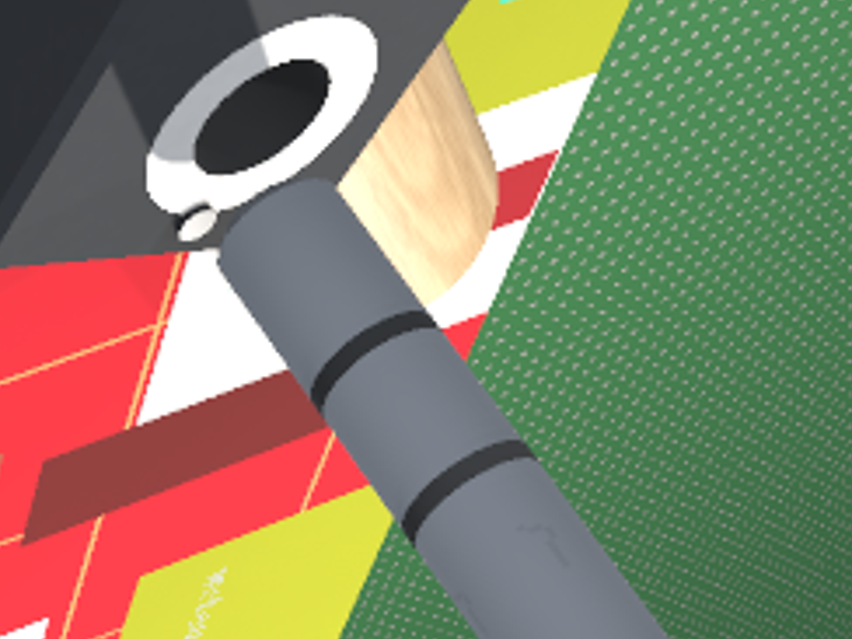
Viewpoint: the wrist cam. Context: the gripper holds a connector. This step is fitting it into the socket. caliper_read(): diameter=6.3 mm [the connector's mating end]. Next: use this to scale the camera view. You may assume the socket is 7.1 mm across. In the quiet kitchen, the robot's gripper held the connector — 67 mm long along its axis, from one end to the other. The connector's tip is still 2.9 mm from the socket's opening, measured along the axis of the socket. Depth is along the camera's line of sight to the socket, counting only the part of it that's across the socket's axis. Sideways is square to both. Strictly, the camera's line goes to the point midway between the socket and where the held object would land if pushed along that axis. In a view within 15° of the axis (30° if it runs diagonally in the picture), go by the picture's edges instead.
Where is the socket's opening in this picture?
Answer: [261, 117]
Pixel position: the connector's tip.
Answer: [267, 214]
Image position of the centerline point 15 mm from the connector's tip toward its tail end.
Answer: [446, 463]
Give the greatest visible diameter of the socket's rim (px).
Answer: 163
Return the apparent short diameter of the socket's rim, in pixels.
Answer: 78
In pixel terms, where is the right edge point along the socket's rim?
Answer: [327, 68]
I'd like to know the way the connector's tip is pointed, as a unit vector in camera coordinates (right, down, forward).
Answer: [-0.46, -0.79, 0.40]
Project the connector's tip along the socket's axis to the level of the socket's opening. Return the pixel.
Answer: [234, 169]
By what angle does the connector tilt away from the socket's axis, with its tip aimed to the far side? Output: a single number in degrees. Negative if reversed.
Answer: 0.0
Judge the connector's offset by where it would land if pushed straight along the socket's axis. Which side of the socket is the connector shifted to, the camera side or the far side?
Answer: The far side, 2 mm.
